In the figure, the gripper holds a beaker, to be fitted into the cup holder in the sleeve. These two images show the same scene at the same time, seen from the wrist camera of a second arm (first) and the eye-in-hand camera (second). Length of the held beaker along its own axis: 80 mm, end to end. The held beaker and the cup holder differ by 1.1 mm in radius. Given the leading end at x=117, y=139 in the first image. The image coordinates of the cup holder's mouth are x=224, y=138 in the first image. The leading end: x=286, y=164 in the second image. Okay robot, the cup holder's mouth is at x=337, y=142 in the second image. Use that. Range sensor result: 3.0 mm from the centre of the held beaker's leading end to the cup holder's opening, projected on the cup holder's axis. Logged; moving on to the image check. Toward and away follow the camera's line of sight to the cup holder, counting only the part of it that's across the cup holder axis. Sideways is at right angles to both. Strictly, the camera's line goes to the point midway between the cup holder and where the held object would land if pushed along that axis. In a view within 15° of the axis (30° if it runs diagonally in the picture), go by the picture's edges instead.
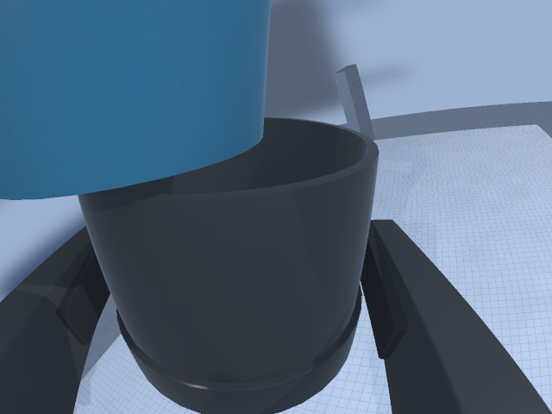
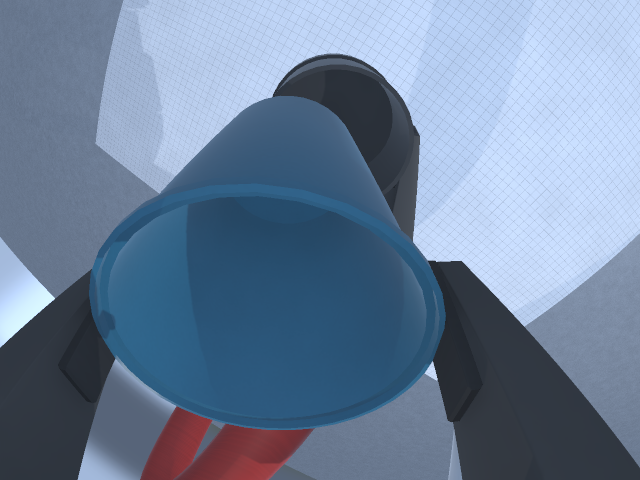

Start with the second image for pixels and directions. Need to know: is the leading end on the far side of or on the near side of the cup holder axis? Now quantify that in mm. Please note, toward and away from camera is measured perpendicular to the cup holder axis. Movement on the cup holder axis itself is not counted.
Far side, 8.8 mm

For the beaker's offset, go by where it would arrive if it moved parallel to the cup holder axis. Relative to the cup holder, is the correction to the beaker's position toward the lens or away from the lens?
Toward the lens

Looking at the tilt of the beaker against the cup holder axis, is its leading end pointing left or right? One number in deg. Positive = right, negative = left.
-2.0

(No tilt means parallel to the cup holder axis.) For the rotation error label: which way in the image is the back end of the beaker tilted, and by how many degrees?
Right, 2.0°
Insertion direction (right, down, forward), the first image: [0.01, 0.90, 0.43]
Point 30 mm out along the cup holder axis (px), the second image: x=341, y=175
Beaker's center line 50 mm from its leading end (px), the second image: x=274, y=246
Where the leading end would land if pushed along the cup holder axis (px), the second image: x=287, y=161
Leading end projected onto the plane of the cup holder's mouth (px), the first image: x=119, y=156

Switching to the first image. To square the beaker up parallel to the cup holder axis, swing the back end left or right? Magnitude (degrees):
Left, 2.0 deg

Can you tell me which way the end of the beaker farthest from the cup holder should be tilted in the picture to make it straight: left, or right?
Left
